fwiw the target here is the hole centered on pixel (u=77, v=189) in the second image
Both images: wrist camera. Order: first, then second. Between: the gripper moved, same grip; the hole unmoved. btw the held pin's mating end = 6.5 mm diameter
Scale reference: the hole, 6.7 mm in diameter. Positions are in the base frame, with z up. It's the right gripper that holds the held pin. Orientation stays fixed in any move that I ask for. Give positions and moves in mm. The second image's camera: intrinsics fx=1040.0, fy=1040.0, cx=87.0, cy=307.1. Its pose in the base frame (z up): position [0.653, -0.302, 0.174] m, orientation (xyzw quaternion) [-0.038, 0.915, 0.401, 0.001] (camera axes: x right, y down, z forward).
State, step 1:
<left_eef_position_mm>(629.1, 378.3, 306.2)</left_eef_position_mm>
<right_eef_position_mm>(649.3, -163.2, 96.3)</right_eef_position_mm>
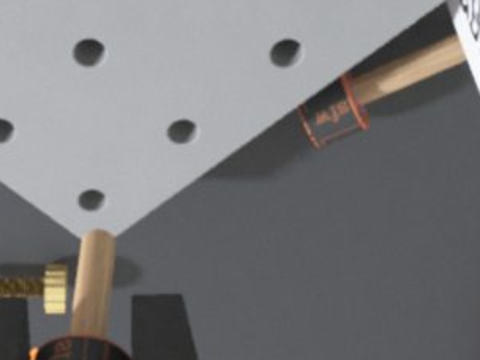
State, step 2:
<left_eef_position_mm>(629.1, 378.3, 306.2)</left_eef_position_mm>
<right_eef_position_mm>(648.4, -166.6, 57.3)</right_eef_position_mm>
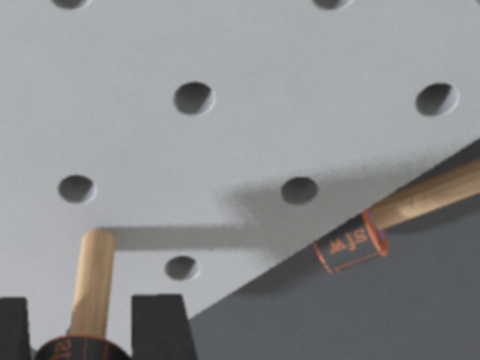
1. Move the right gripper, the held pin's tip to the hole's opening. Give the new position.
(653.3, -178.6, 57.0)
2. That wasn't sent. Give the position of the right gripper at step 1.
(649.3, -163.2, 96.3)
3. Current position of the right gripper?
(648.4, -166.6, 57.3)
